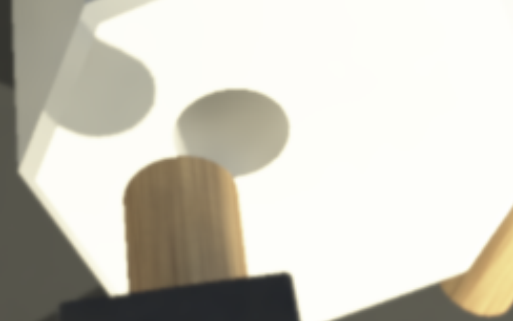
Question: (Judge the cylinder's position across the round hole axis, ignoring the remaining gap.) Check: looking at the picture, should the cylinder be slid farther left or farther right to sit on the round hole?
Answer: Farther right
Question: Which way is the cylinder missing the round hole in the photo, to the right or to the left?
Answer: It's missing it to the left.
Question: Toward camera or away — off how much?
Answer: 1.5 mm toward the camera.
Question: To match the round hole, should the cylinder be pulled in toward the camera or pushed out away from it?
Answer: Pushed out
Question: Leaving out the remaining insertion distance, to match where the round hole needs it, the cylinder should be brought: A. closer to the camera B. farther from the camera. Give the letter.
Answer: B
